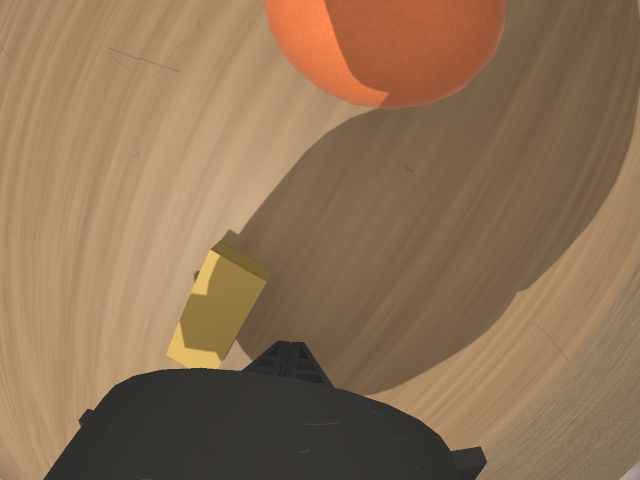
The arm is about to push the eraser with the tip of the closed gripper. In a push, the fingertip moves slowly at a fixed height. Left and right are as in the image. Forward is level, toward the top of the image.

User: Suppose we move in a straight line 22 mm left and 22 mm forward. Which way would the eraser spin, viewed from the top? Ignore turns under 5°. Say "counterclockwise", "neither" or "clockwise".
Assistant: counterclockwise

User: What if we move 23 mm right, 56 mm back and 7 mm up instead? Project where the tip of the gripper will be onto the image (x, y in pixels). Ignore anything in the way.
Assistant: (347, 456)
